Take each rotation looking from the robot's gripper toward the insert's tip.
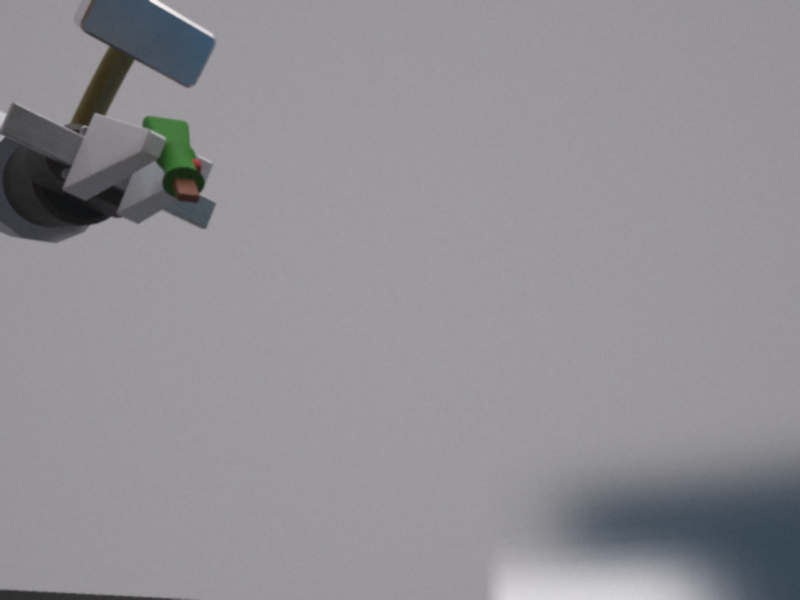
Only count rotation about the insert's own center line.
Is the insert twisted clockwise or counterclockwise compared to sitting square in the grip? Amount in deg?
20.8° clockwise
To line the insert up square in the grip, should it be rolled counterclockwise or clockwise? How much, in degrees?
20.8° counterclockwise
